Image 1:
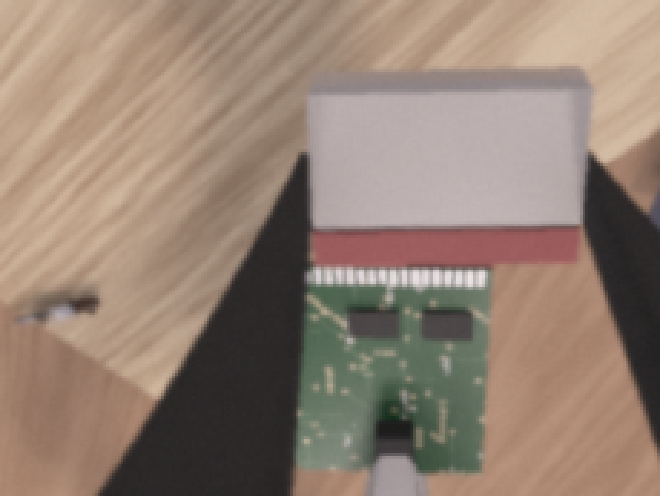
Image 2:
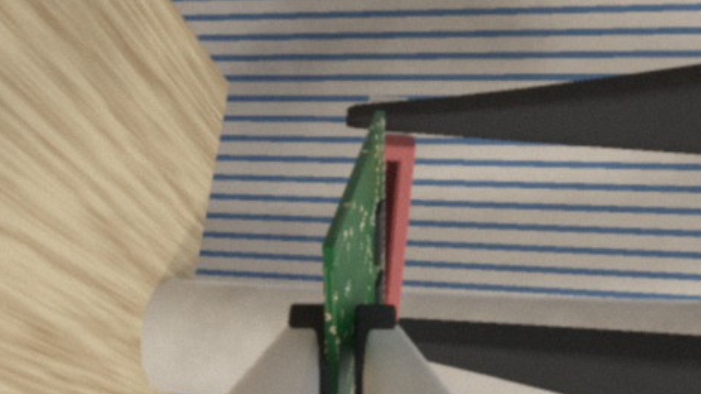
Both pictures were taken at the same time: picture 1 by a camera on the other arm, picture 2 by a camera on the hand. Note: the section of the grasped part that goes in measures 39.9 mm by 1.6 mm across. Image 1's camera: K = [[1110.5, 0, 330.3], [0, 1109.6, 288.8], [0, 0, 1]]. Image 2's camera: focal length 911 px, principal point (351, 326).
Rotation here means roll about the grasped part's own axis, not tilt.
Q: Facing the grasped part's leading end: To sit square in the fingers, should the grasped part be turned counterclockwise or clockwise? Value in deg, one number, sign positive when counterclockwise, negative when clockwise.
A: 1
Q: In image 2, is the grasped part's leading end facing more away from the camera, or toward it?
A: away
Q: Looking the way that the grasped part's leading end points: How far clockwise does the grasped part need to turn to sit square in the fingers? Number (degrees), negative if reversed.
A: 1
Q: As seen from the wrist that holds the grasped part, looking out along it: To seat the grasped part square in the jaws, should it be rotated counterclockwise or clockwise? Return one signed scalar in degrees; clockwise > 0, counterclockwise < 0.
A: 1
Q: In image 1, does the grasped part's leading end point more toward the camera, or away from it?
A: toward
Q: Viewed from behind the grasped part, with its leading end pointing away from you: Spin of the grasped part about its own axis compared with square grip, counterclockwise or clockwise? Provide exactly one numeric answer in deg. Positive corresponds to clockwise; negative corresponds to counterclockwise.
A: -1
